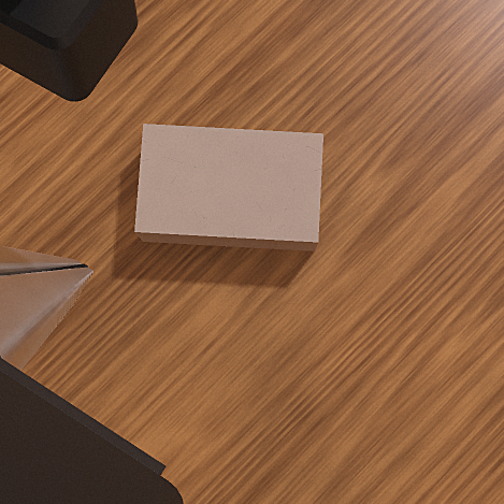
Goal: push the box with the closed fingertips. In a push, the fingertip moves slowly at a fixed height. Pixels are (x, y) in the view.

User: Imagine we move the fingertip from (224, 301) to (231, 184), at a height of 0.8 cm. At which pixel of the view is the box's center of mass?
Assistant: (231, 189)

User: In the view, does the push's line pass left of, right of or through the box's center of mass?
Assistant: Through it

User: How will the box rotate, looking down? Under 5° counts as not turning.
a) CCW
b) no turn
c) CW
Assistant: b
